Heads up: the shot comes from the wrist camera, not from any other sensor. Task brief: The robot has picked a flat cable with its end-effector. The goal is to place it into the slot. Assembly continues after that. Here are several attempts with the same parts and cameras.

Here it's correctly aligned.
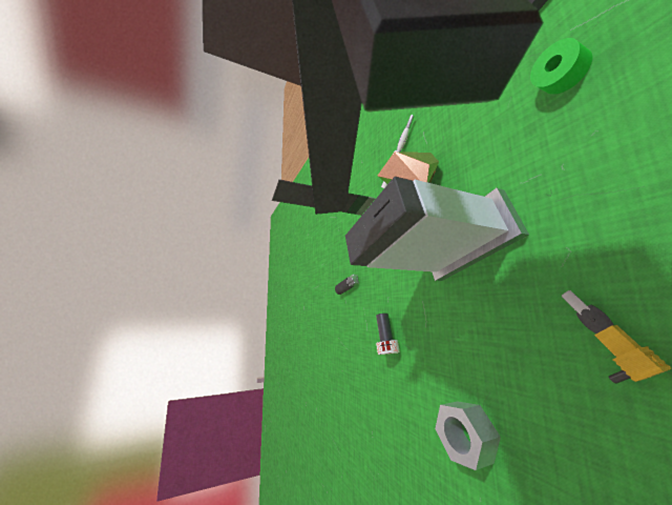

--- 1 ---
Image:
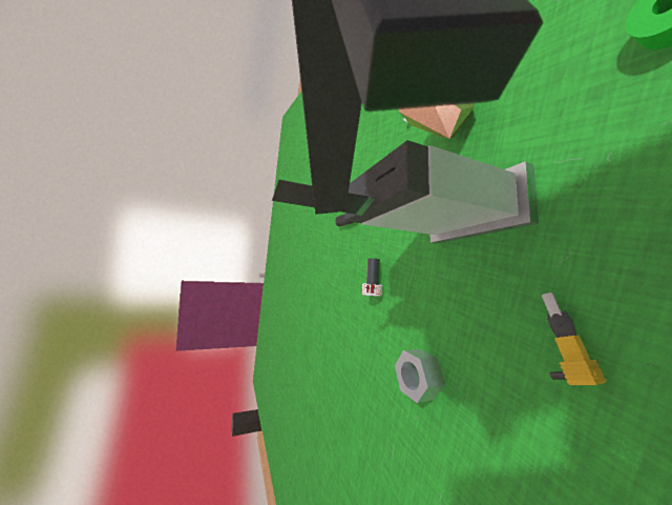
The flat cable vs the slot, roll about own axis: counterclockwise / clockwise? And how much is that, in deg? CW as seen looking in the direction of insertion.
21.4° counterclockwise
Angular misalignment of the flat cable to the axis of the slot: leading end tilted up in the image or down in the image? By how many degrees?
0.0°
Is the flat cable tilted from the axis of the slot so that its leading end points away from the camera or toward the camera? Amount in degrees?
0.0°
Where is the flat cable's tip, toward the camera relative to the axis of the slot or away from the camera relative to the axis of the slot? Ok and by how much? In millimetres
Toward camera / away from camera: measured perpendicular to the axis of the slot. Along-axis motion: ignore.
8.2 mm away
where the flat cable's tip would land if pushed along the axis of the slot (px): (368, 207)

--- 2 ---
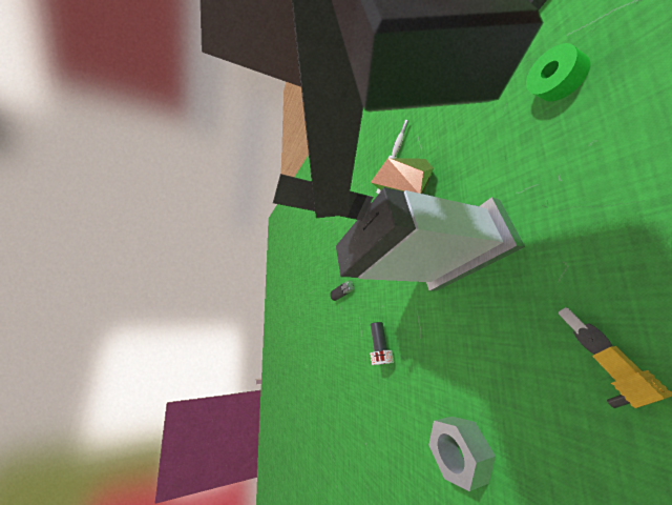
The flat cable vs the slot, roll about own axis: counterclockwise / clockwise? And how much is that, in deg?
24.7° counterclockwise
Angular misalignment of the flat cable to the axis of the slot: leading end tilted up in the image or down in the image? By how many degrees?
2.0° down
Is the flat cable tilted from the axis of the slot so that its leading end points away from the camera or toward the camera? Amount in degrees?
2.2° away
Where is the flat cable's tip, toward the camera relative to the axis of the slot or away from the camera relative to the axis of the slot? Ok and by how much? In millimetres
4.8 mm away
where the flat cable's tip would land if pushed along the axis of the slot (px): (368, 209)

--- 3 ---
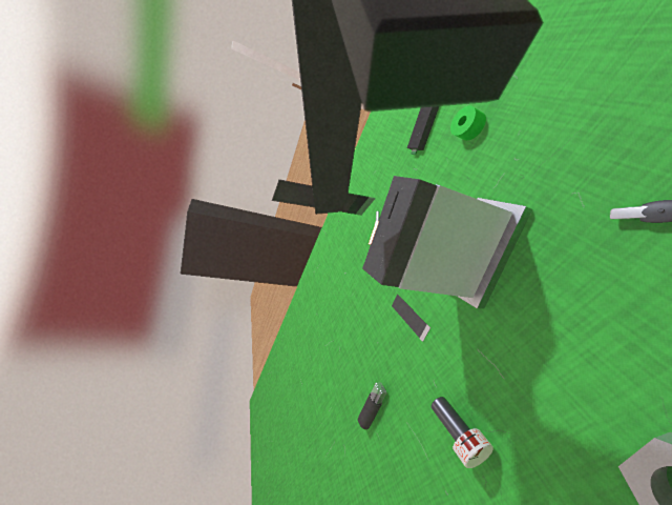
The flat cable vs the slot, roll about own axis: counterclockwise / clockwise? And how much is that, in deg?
42.1° clockwise
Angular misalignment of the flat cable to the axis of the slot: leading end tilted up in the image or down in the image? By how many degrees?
4.6° up
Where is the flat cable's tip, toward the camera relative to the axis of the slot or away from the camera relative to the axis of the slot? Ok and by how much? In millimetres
0.0 mm
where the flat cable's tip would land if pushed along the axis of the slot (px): (390, 213)

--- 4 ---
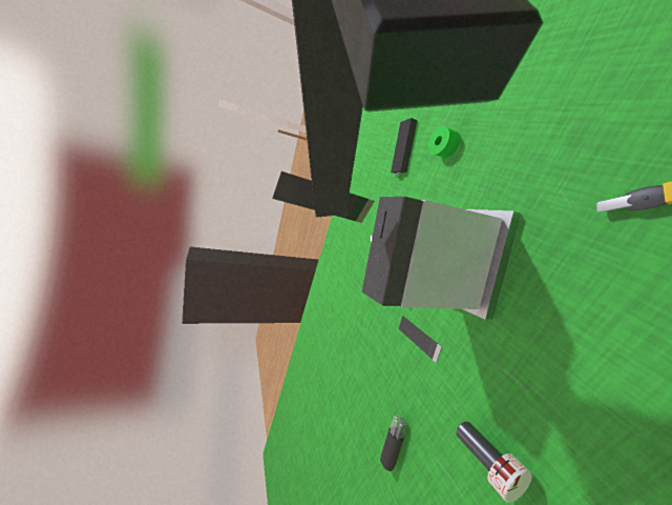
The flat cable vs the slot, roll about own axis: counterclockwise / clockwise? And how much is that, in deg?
32.5° clockwise
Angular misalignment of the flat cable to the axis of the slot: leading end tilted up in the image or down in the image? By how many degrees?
4.7° down
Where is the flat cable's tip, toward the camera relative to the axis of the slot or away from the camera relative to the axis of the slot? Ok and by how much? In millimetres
1.3 mm toward
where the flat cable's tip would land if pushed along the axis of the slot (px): (386, 215)

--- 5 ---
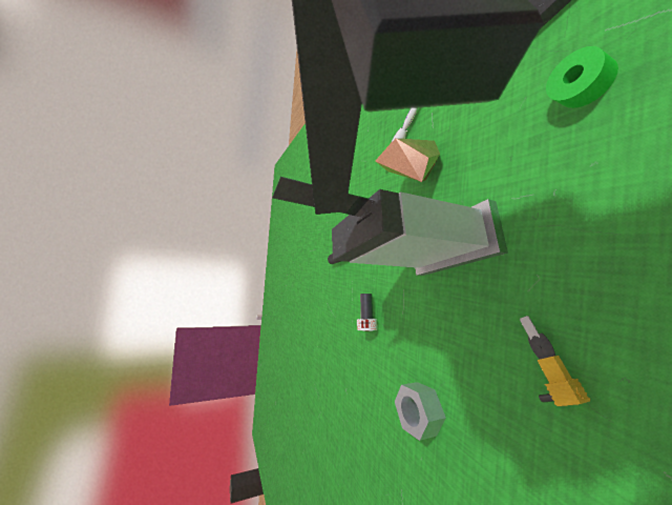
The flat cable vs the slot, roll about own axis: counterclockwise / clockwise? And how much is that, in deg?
12.7° counterclockwise
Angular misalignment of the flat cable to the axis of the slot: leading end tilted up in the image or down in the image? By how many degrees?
2.6° down
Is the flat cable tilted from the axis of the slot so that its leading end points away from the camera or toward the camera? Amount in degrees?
1.0° away
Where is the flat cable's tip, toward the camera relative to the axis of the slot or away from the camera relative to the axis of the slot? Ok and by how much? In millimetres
3.0 mm toward
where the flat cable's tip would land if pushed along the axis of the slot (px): (368, 209)

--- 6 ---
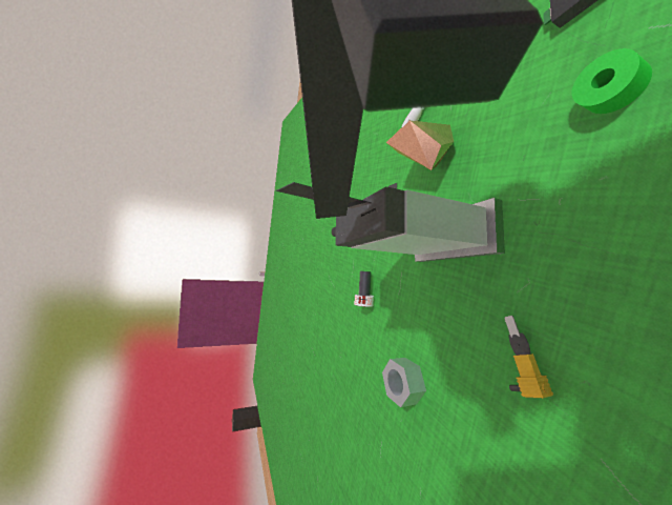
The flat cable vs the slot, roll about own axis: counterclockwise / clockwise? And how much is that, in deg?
1.4° clockwise
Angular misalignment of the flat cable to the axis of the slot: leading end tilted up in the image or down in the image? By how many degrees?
2.3° down
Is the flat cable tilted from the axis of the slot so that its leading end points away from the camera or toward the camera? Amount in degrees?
17.6° away
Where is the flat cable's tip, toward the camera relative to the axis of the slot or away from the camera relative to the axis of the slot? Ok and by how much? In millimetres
2.0 mm away
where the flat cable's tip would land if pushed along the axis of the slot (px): (367, 206)

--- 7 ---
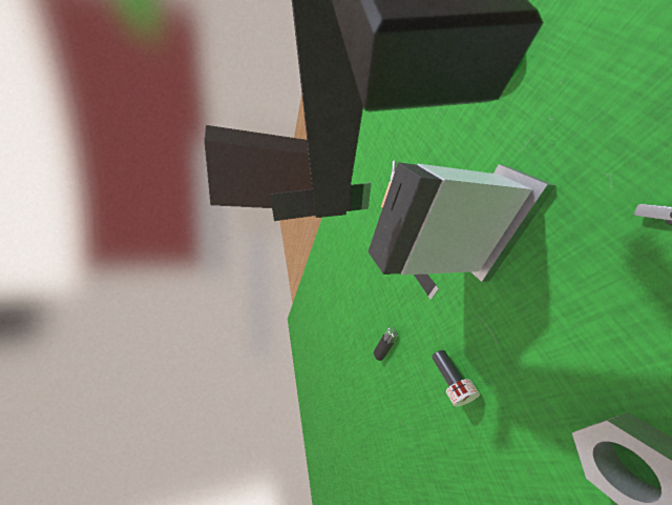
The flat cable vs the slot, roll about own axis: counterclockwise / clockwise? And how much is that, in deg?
2.1° clockwise
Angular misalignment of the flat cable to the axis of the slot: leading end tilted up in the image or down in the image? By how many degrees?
10.4° up
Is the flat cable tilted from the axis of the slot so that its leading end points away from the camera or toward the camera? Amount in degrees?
6.0° toward
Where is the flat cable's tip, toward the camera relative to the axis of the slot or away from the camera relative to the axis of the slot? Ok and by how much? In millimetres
0.1 mm away
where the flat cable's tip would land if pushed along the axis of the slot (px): (395, 198)
